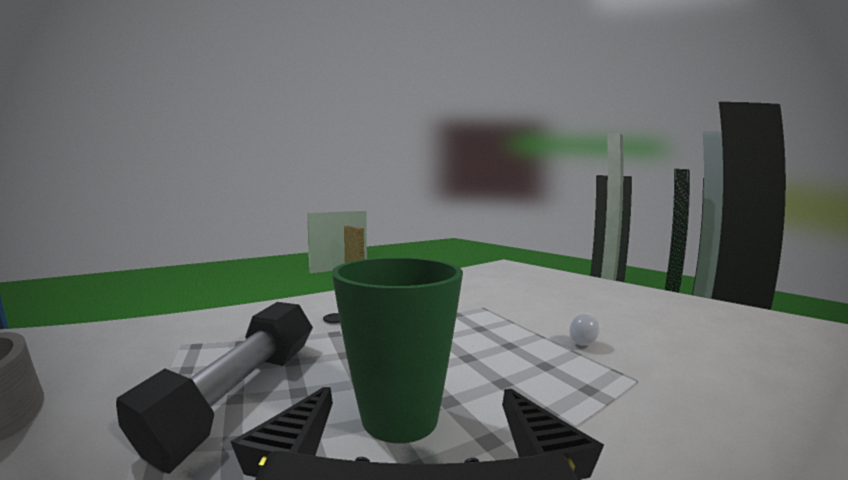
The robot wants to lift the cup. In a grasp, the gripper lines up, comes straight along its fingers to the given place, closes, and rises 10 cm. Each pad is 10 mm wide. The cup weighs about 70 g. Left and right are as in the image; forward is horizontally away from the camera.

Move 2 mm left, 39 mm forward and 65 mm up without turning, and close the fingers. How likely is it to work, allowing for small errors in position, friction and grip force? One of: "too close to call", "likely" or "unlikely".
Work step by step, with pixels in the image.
Open fingertips: (339, 252) and (494, 254)
Their height above the table: 116 mm
Way in: clear.
Between the pads: nothing. They close 5 mm to the side of it.
Answer: unlikely

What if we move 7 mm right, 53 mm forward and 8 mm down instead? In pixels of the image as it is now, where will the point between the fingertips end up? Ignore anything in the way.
(430, 361)

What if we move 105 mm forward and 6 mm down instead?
(419, 328)
